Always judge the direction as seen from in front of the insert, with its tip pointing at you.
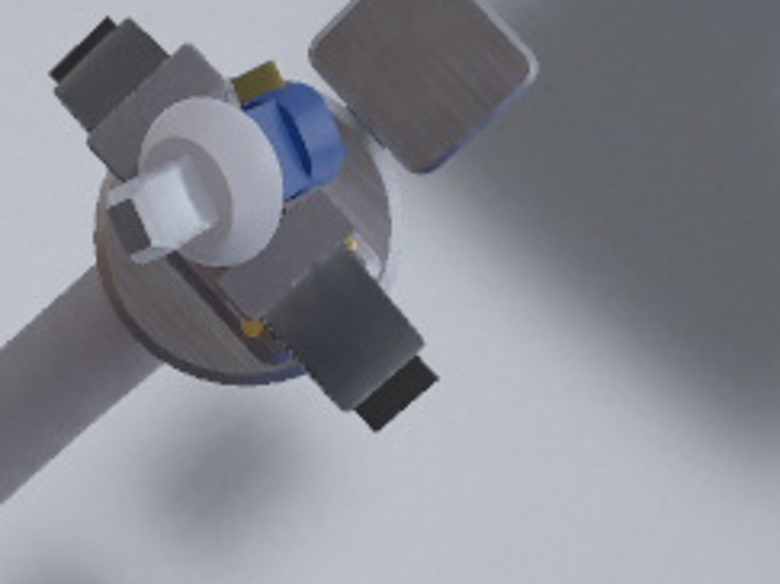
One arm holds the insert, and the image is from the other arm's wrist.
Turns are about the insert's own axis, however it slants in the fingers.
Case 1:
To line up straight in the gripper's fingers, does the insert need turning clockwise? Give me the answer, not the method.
No
